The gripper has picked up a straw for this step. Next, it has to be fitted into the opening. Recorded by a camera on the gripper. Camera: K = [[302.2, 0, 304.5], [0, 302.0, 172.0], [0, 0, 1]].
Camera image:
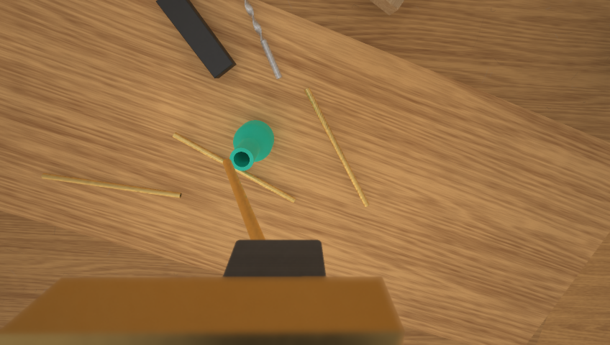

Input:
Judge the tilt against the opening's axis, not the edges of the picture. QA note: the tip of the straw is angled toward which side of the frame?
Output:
Left
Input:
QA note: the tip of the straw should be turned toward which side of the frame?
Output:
Right
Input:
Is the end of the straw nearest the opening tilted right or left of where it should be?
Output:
left
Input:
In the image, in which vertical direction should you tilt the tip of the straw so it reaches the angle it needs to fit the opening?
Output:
Down
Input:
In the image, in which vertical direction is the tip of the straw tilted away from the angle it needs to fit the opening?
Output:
Up
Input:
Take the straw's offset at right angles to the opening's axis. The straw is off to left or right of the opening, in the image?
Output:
Left
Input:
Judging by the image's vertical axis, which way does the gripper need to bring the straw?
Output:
Down
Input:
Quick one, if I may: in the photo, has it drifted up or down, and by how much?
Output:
Up, 4.8 mm
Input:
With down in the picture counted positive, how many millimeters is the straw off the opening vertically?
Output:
-4.8 mm
